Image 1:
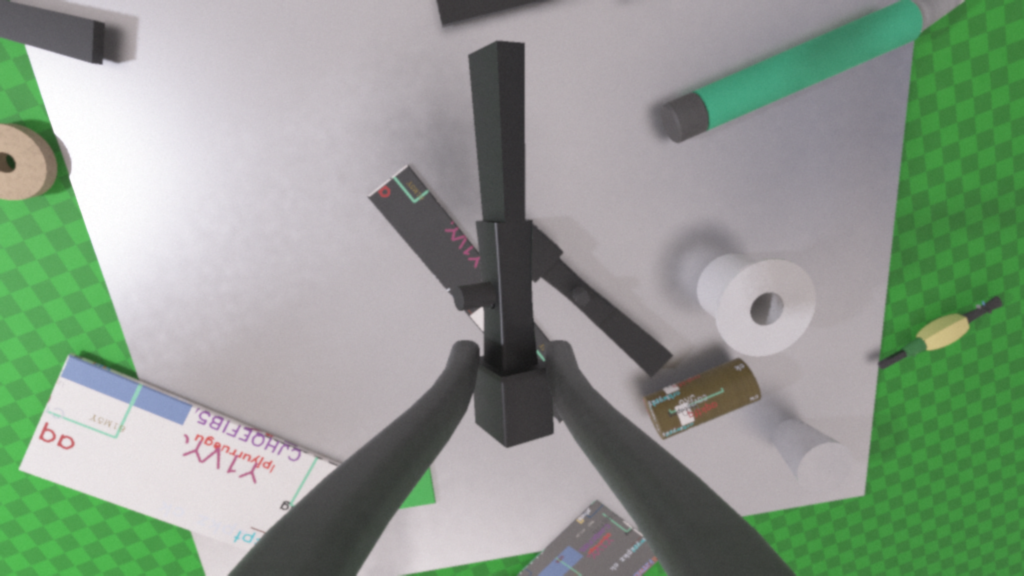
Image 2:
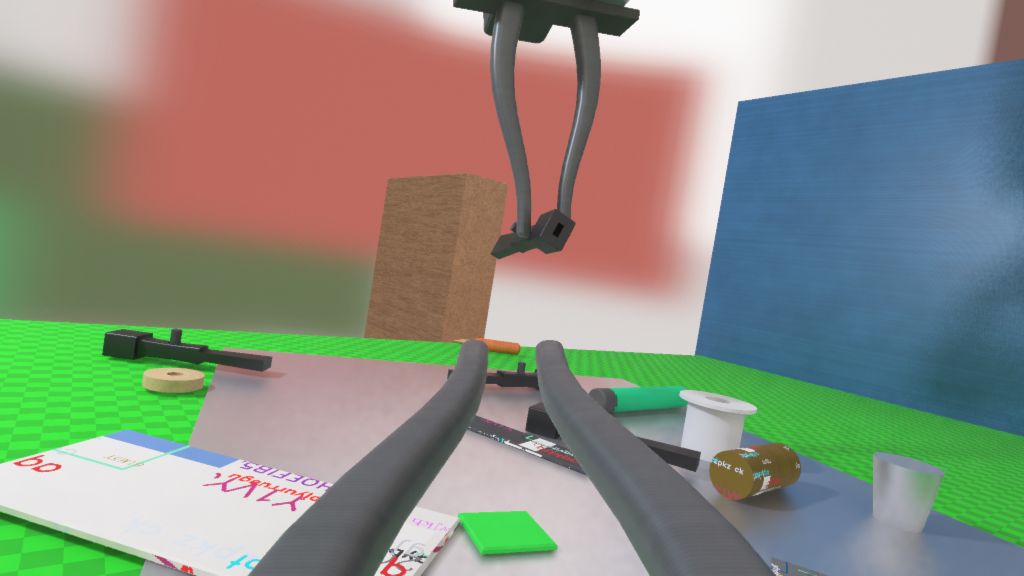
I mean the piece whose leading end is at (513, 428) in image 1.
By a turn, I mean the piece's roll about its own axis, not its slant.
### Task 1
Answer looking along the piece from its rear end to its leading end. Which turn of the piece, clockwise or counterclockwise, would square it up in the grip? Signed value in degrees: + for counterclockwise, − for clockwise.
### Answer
-29

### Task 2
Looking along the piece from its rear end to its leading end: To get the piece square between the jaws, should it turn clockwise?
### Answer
Yes

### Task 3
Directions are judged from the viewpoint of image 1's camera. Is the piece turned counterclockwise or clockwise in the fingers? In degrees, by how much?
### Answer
Counterclockwise, 29°

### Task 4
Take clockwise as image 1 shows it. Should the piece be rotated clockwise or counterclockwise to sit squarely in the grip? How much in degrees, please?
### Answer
Clockwise, 29°
